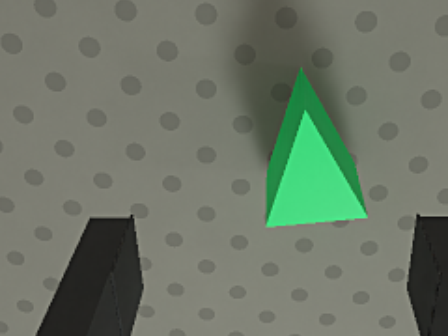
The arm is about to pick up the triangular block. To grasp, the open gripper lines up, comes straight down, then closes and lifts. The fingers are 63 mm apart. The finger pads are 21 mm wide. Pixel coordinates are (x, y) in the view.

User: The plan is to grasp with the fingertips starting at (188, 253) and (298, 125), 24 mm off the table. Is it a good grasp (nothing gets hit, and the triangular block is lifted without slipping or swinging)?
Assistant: No.
